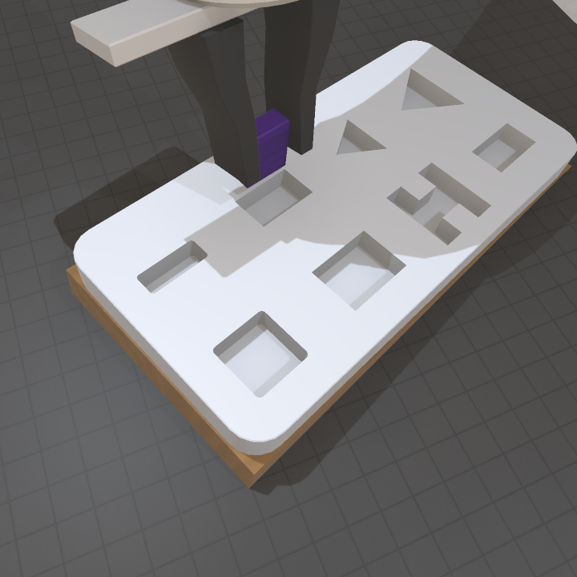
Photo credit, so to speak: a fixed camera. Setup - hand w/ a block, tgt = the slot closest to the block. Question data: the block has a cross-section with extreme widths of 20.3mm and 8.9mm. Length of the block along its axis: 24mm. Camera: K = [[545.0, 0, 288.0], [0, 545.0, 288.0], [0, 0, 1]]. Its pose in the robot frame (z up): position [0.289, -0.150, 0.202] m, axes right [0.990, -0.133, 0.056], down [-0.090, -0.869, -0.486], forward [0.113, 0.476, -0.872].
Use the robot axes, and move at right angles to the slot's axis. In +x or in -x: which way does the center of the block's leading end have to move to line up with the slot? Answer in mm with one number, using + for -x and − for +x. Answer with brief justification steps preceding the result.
Move right ≈ 7.1 mm, along [0.98, -0.20, -0.05]
Move away from the camera ≈ -7.1 mm, along [0.19, 0.98, -0.05]
x: 7.1 × 0.98 + -7.1 × 0.19 = 5.6 mm
Answer: -5.6
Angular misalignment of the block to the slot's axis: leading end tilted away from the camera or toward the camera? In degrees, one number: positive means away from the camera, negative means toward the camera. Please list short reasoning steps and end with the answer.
If it were straight, the block would be seen about 44° from end-on
It's seen about 43° from end-on
Its back end leans 44 - 43 = 1° toward the camera, so its leading end points away from the camera
Answer: 1
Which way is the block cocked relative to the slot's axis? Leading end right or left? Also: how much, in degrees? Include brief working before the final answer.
Leading end at (259, 171)
20 mm back along its center line: (261, 133)
If it were straight, that would be at (262, 133)
The difference has a component of 1.3 px left
At about 2.69 px/mm, that's 1.3 / 2.69 = 0.5 mm
Its back end leans asin(0.5 / 20) = 1° that way, so its leading end points right
Answer: 1° right
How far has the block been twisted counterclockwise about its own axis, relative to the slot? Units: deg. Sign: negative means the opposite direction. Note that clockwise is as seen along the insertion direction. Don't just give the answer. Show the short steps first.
Across its leading end, its midline runs from (241, 182) to (277, 160)
Matched to the slot, that would run from (242, 182) to (276, 160)
So it's rolled about 2° clockwise
Answer: -2
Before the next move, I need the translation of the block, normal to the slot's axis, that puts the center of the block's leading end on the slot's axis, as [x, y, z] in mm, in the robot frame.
[5.6, -8.4, 0.0]
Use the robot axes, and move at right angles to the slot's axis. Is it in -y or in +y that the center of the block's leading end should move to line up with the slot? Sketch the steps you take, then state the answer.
Move right ≈ 7.1 mm, along [0.98, -0.20, -0.05]
Move away from the camera ≈ -7.1 mm, along [0.19, 0.98, -0.05]
y: 7.1 × -0.2 + -7.1 × 0.98 = -8.4 mm
Answer: -y
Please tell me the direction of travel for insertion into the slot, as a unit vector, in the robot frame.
[-0.06, -0.04, -1.00]
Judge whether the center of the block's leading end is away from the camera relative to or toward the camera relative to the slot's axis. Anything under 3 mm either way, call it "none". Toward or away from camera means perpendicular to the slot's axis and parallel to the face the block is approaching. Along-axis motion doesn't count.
away
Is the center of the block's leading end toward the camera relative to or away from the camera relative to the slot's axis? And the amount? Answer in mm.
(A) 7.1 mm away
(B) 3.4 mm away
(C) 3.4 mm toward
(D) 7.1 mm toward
A
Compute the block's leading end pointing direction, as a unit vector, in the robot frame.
[-0.03, -0.04, -1.00]
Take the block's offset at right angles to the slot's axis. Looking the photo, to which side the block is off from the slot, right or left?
Left
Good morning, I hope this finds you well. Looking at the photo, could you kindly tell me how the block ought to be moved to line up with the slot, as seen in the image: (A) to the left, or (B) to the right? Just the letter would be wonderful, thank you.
B
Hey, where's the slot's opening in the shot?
(274, 196)
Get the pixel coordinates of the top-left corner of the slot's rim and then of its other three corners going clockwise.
(234, 201), (284, 169), (312, 192), (263, 226)
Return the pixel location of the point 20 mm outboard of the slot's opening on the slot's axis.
(278, 161)
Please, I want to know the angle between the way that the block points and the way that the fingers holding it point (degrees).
11
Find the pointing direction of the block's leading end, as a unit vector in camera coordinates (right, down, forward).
[-0.08, 0.52, 0.85]
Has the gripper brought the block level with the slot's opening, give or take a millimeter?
no
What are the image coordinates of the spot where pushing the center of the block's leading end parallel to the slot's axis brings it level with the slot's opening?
(258, 181)
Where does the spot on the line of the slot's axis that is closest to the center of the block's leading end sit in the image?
(275, 186)
